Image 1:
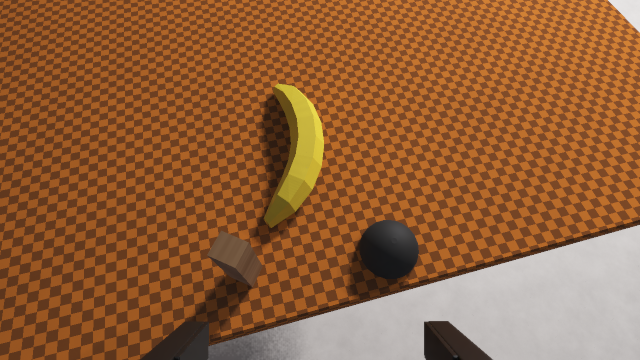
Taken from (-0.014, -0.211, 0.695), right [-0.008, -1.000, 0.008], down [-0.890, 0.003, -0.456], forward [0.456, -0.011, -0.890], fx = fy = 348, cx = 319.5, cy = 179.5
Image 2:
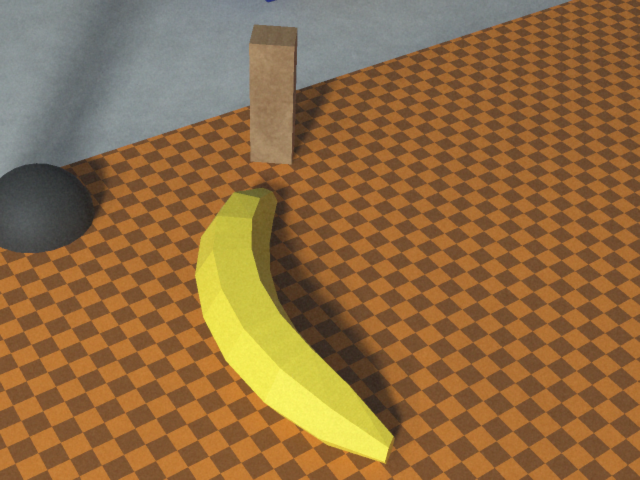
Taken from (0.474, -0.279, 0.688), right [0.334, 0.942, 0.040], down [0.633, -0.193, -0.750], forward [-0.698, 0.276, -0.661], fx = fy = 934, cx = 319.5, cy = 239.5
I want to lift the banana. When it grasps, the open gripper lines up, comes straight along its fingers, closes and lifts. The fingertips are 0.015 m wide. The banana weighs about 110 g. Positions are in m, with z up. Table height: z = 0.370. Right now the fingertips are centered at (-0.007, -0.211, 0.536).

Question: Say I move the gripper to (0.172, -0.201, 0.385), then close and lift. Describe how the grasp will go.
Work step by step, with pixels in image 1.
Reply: Open fingertips: (263, 157) and (349, 157)
Their height above the table: 0.015 m
Way in: clear.
The fingers overlap it by 0.020 m from their tips.
Width at the pads: 0.035 m
Once gripped, the pads press on it about 15° from head-on.
Weight: about 110 g
Center of mass: (299, 144)
The pads can hold that.
Answer: It's held firmly, and lifts cleanly.
